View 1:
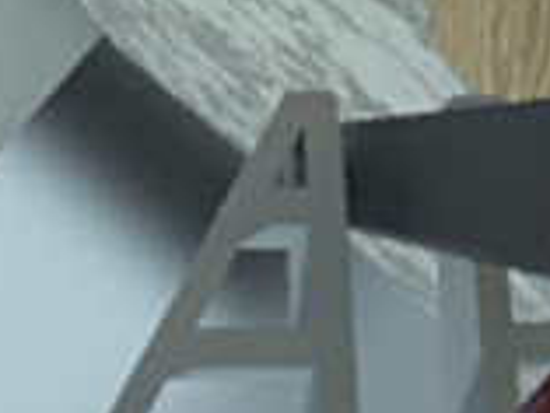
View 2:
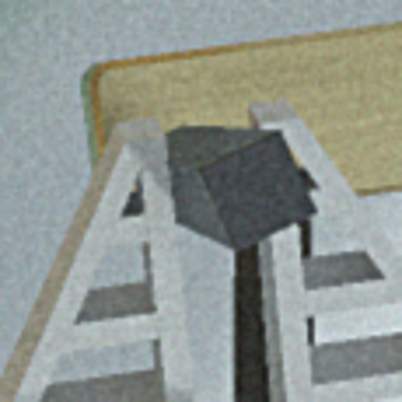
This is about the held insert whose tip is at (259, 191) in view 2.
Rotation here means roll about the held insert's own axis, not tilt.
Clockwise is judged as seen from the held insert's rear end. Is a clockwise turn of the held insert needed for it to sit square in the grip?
no
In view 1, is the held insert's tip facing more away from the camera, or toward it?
away
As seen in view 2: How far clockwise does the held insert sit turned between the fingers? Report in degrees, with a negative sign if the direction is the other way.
-17
